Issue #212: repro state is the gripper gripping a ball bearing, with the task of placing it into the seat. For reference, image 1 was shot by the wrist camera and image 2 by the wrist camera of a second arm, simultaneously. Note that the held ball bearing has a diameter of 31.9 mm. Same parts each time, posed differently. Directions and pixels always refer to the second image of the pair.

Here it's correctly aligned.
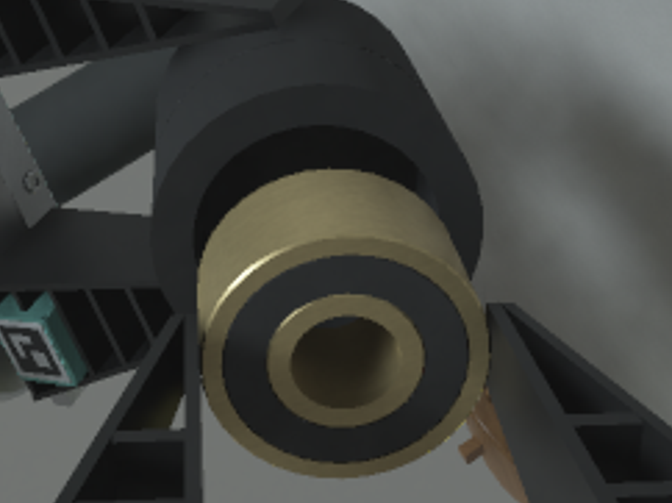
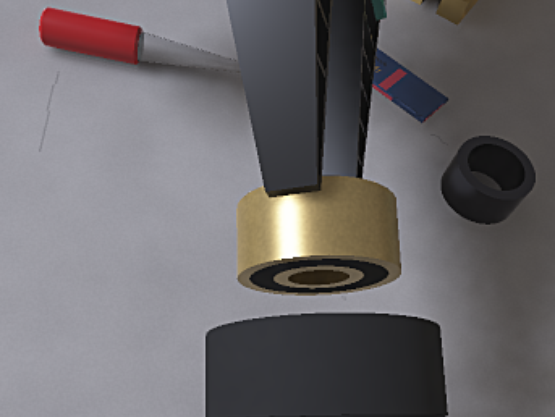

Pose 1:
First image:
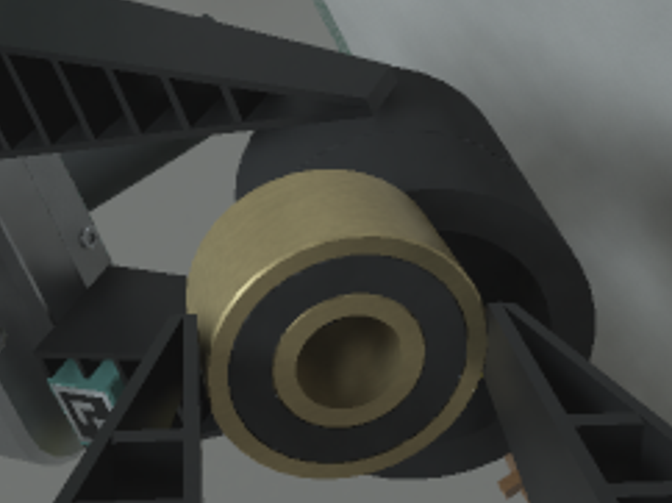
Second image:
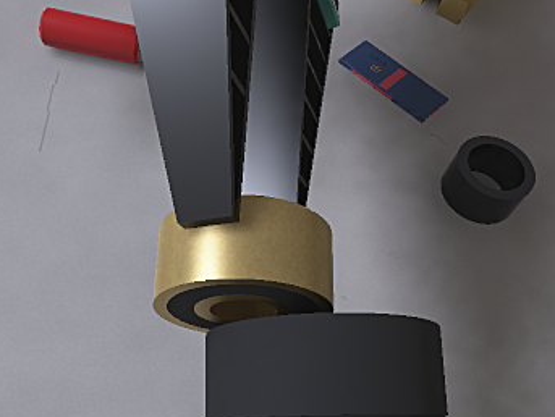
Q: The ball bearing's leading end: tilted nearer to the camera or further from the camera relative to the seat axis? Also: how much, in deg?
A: Nearer, 8 degrees
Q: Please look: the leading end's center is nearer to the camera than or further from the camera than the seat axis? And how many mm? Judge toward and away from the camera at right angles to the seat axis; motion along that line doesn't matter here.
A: Nearer, 11 mm
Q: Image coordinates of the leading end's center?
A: (243, 311)
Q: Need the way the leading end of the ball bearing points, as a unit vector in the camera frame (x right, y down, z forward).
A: [-0.03, 0.93, -0.36]

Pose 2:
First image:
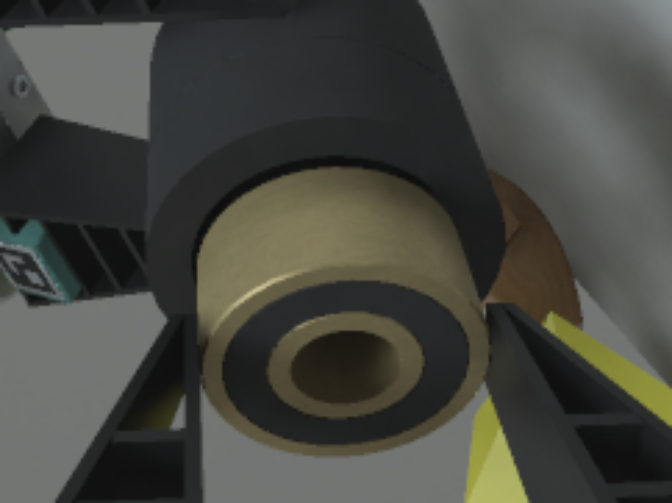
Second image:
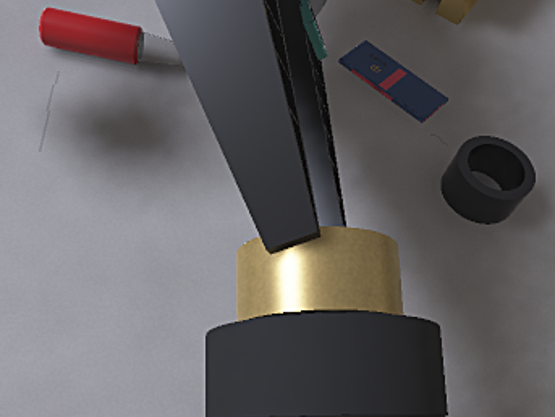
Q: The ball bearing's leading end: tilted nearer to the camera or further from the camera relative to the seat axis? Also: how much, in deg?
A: 0 degrees
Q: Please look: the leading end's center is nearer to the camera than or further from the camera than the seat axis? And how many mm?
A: 0 mm
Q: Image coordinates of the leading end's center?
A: (319, 325)
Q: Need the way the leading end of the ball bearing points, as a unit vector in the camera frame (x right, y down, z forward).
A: [0.02, 0.97, -0.23]

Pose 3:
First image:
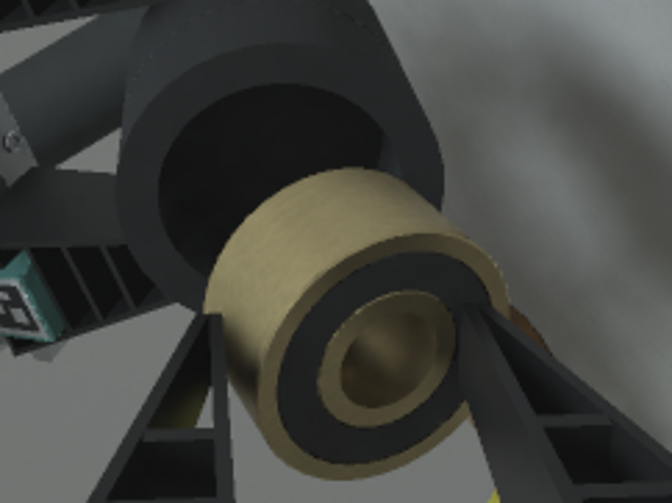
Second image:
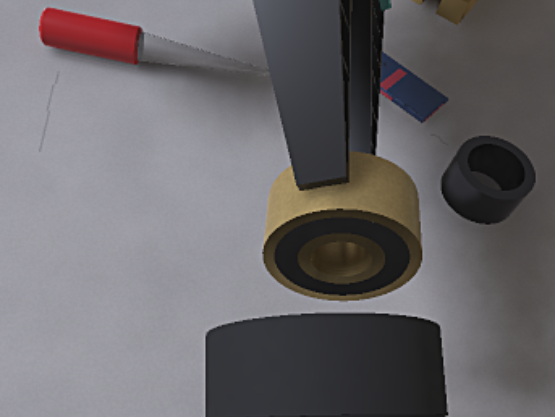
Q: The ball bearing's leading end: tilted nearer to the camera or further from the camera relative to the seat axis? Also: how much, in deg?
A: Nearer, 20 degrees
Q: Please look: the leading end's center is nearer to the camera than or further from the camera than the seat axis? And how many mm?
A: Further, 3 mm
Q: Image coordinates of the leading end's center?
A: (341, 259)
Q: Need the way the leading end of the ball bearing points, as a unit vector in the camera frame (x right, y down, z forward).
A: [-0.09, 0.84, -0.54]
